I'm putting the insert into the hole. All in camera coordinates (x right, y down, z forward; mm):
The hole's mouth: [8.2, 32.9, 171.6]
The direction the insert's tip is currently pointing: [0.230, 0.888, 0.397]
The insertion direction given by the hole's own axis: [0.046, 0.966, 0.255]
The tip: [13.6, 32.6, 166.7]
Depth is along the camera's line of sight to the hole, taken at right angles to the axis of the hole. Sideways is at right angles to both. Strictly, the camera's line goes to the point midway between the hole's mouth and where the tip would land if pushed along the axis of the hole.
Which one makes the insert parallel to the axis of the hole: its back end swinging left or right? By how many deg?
Right, 10°
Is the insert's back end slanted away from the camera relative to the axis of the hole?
No
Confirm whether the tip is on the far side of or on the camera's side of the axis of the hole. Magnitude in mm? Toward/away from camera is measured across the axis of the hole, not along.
Camera's side, 4 mm
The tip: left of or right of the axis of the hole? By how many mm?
Right, 6 mm
